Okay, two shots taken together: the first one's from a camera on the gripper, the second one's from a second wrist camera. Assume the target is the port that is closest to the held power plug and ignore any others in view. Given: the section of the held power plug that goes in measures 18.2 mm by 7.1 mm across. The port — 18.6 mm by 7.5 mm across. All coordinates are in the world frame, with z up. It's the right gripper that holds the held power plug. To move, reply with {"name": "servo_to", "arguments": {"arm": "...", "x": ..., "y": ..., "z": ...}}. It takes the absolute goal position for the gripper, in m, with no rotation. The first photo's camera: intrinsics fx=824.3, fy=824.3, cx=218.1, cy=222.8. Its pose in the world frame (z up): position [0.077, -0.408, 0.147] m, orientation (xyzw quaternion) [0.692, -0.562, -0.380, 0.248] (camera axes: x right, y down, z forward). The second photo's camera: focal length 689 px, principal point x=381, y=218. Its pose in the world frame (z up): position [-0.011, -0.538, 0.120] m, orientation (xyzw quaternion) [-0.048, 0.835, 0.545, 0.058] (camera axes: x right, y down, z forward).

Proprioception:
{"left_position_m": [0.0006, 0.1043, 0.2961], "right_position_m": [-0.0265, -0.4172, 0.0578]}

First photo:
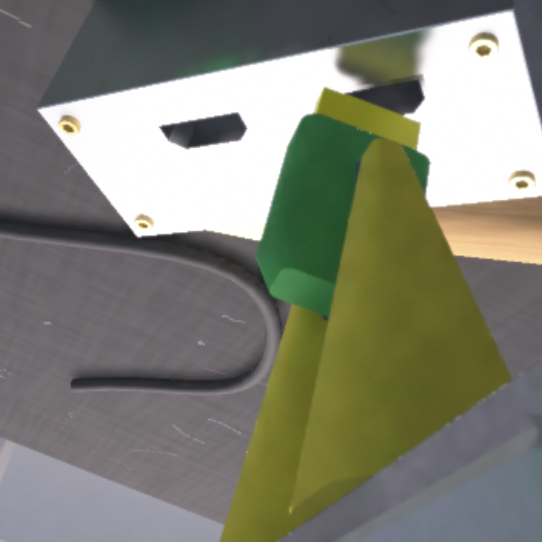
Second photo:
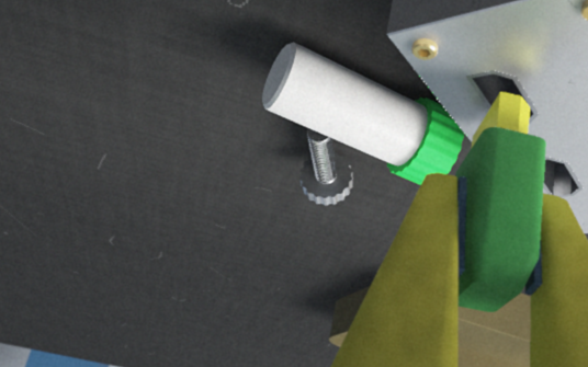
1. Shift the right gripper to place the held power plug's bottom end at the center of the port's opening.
{"name": "servo_to", "arguments": {"arm": "right", "x": -0.0269, "y": -0.4181, "z": 0.0539}}
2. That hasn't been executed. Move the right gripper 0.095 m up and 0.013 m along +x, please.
{"name": "servo_to", "arguments": {"arm": "right", "x": -0.0135, "y": -0.4172, "z": 0.1528}}
